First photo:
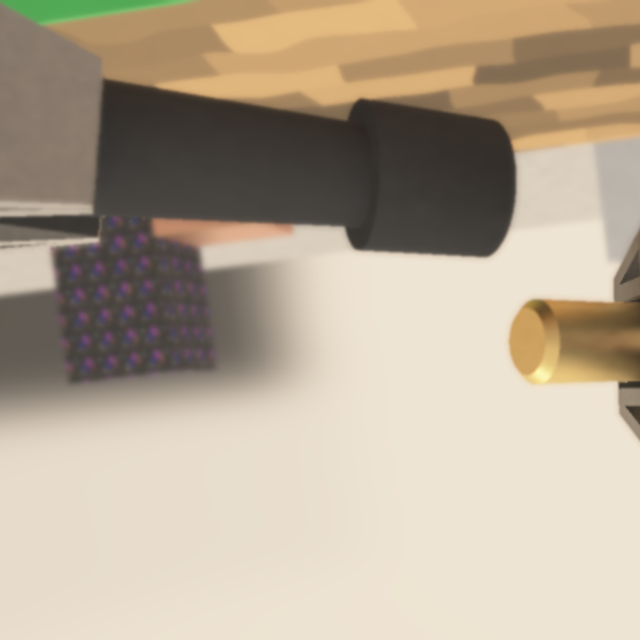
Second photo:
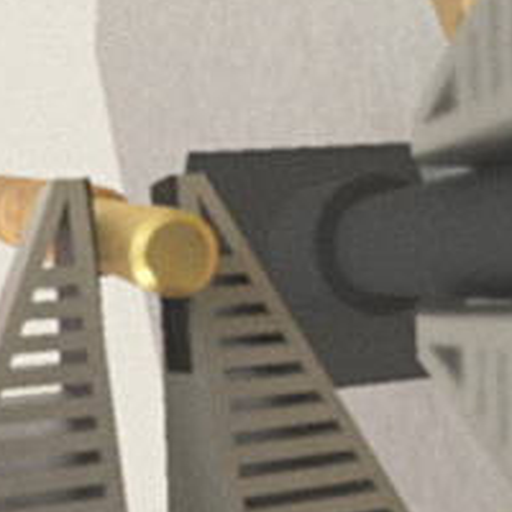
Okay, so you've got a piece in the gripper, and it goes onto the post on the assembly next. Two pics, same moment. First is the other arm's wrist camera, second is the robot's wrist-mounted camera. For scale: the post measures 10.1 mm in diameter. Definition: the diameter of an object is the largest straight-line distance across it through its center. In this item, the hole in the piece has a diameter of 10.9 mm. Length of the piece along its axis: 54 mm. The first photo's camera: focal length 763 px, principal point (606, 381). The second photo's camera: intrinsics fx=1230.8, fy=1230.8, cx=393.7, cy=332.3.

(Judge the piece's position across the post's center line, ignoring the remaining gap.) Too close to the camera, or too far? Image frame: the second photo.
Too far.
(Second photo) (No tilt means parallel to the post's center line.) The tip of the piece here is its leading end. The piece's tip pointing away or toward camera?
away
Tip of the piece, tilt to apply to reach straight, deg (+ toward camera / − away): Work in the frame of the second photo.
2°
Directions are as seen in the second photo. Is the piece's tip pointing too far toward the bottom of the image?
Yes
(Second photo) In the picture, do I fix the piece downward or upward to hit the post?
Fix it downward in the picture.
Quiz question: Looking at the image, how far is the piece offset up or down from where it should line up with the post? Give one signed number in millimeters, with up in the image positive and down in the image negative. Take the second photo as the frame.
+4.2 mm
